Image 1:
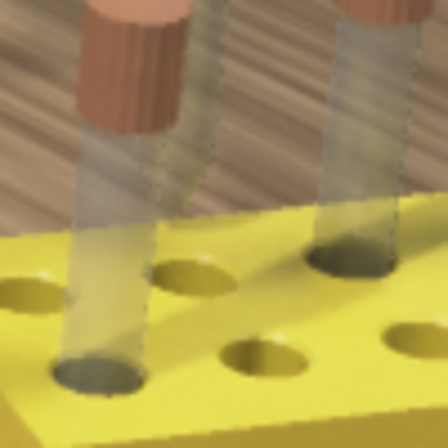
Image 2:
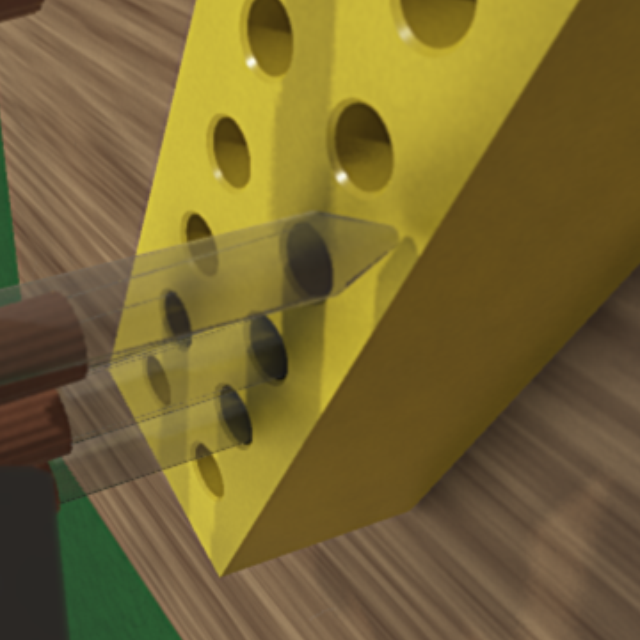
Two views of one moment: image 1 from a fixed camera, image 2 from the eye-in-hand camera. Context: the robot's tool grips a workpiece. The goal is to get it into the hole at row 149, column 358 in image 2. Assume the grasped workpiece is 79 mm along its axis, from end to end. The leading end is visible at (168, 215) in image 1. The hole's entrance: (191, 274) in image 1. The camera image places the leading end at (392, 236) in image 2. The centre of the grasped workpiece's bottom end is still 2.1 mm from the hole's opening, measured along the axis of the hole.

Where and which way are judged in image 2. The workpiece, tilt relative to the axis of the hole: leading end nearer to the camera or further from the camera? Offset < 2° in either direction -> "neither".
neither

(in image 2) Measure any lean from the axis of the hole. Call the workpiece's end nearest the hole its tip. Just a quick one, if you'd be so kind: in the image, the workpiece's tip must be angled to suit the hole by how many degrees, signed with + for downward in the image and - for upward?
-3°

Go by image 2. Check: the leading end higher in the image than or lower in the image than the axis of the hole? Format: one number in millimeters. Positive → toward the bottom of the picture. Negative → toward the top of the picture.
+9.7

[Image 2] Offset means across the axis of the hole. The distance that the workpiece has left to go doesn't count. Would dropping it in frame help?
No

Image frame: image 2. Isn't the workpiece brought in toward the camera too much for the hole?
Yes

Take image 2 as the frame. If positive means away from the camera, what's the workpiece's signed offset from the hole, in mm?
-4.4 mm
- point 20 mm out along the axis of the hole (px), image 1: (209, 112)
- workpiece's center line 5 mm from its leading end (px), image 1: (172, 176)
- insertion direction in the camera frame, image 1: [-0.04, 0.90, 0.44]
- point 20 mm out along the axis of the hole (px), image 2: (186, 200)
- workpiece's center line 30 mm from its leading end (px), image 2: (118, 306)
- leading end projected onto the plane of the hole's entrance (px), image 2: (410, 230)
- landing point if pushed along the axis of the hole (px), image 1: (166, 231)

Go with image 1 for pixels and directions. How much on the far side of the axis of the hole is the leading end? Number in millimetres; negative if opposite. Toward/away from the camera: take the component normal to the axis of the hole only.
+10.1

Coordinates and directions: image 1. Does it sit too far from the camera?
Yes.
